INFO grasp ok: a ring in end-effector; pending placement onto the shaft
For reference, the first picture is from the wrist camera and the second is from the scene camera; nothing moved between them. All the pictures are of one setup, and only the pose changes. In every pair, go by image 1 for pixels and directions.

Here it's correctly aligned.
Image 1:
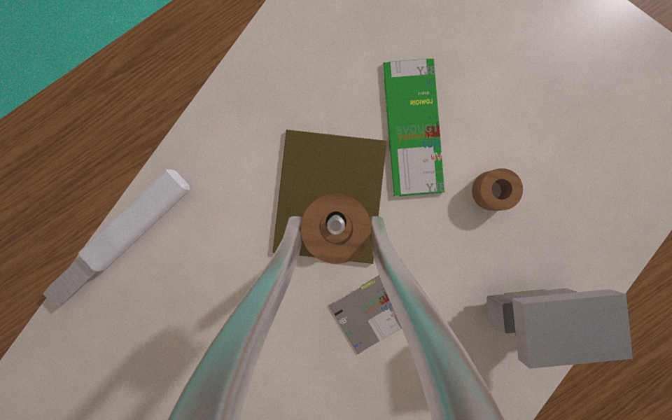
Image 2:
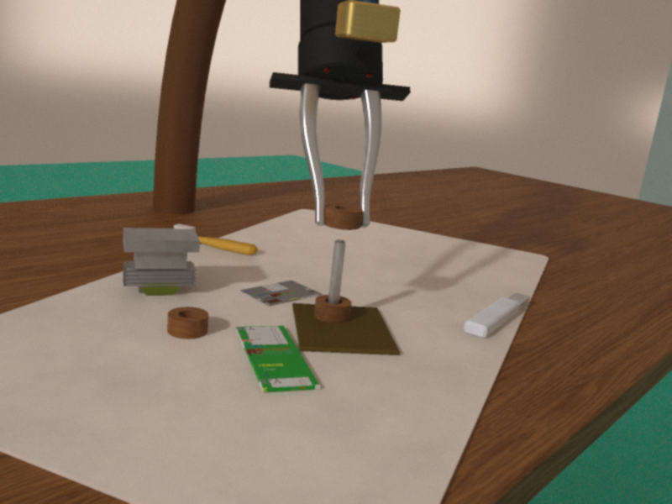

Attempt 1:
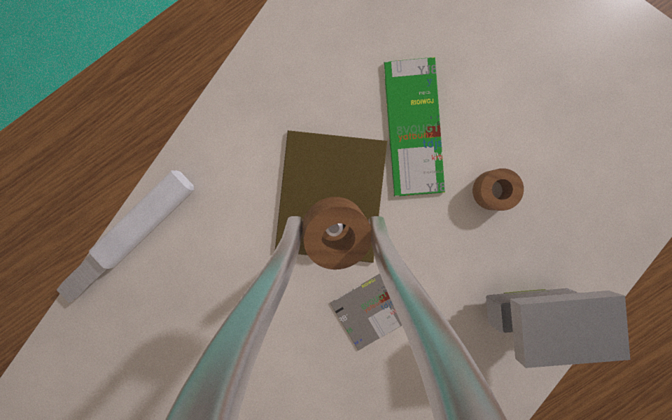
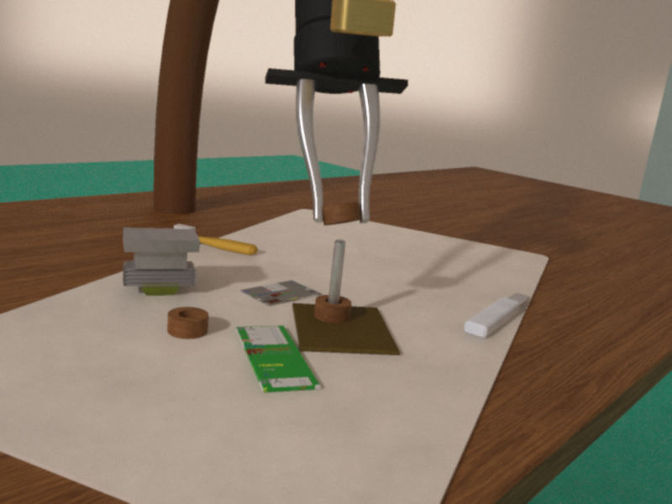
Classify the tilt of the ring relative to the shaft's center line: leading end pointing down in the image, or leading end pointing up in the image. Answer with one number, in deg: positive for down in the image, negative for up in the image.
-19

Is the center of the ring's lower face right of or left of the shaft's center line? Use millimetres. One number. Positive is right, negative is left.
0
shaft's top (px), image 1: (333, 227)
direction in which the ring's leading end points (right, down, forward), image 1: [-0.16, -0.34, 0.93]

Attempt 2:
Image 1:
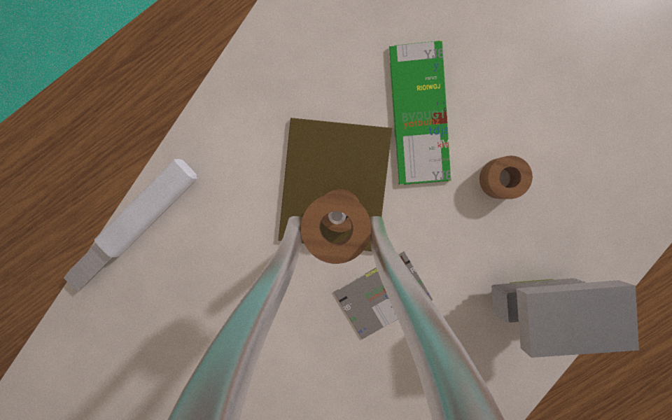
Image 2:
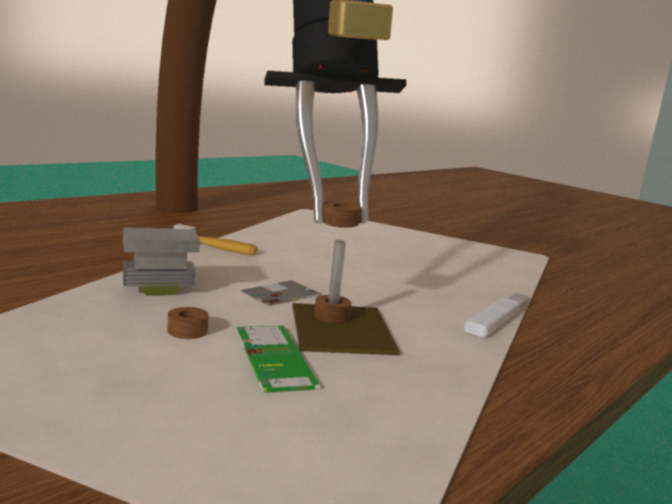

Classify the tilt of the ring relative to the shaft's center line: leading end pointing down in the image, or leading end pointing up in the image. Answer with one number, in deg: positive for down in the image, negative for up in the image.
3

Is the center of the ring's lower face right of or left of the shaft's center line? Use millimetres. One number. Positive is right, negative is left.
0
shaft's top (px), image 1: (337, 215)
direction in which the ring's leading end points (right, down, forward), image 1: [0.00, 0.00, 1.00]
